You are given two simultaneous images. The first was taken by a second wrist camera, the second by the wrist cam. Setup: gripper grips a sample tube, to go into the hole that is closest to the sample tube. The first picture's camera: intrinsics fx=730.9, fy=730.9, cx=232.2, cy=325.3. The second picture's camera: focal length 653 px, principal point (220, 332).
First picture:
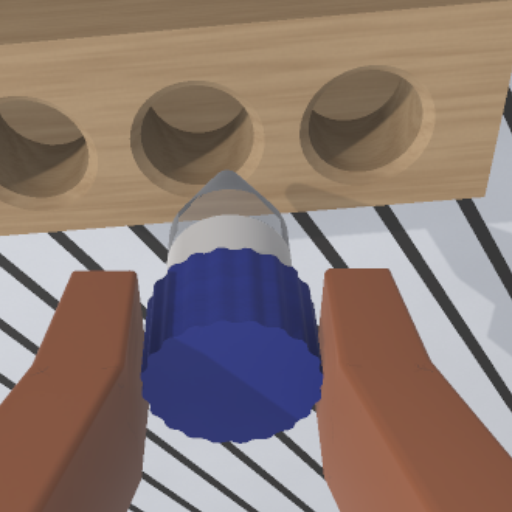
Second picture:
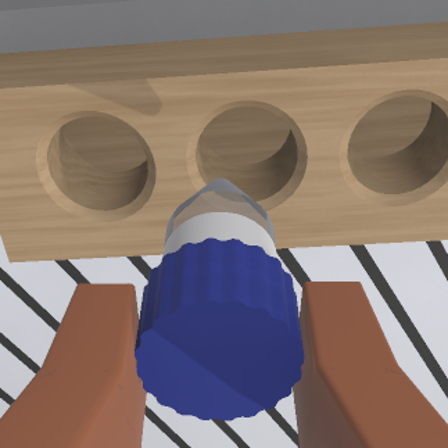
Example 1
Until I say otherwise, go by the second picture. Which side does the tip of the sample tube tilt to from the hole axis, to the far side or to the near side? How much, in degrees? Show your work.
Tip at (220, 188)
30 mm back along its center line: (219, 281)
If it were straight, that would be at (216, 274)
The difference has a component of 6.9 px to the far side
At about 5.02 px/mm, that's 6.9 / 5.02 = 1.4 mm
Its rear end leans asin(1.4 / 30) = 3° that way, so its tip points to the near side
Answer: near side, 3 deg

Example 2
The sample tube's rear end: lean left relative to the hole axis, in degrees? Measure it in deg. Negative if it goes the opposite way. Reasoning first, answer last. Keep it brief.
Tip at (220, 188)
30 mm back along its center line: (219, 281)
If it were straight, that would be at (216, 274)
The difference has a component of 2.9 px right
At about 6.08 px/mm, that's 2.9 / 6.08 = 0.5 mm
Its rear end leans asin(0.5 / 30) = 1° that way, so its tip points left
Answer: -1

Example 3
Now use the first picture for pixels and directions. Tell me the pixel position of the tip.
(227, 181)

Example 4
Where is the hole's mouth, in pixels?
(197, 143)

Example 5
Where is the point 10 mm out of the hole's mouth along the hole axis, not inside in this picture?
(197, 173)

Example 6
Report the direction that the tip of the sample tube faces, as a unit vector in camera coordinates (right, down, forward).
[-0.02, -0.69, 0.72]

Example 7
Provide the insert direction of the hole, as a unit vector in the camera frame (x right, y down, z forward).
[-0.04, -0.72, 0.69]

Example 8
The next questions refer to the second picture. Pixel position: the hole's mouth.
(246, 160)

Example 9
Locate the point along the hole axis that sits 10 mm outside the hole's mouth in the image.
(247, 182)

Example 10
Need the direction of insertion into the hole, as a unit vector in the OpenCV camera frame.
[0.02, -0.64, 0.77]

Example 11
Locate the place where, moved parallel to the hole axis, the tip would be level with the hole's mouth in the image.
(221, 160)

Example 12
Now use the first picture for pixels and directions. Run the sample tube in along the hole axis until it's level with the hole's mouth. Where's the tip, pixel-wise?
(225, 142)
